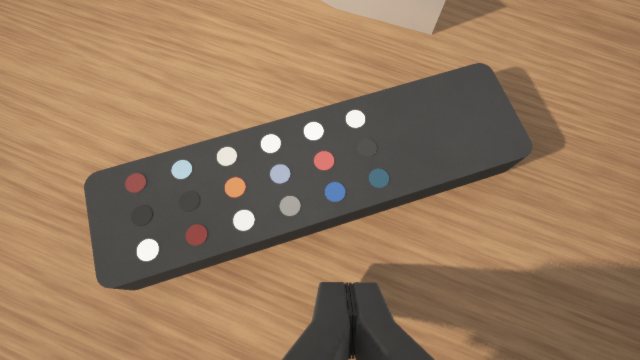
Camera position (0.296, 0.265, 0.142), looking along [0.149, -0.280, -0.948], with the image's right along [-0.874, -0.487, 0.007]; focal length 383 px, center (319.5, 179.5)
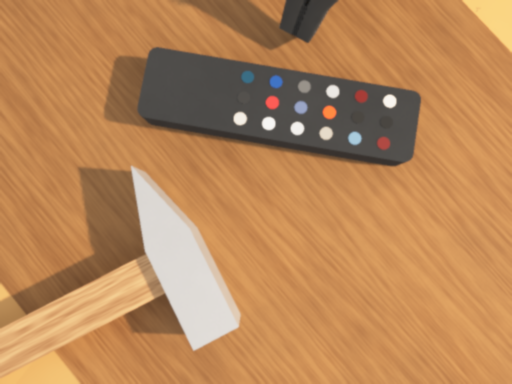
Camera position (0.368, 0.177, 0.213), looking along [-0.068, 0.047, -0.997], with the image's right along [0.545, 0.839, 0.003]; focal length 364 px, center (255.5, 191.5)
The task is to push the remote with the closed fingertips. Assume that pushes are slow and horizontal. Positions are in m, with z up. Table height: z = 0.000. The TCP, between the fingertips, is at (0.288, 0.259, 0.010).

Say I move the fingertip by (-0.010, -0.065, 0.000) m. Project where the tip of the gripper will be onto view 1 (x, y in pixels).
(454, 155)

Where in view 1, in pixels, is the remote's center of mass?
(313, 172)

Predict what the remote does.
It slides, and turns counterclockwise by about 10° (seen from above).
